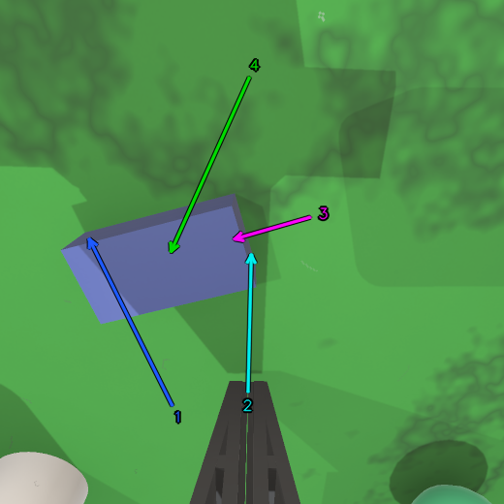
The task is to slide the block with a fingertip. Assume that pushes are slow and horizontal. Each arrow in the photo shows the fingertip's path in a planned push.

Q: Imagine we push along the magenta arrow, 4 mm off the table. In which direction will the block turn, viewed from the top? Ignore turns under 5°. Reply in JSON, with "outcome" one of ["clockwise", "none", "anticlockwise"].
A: {"outcome": "none"}
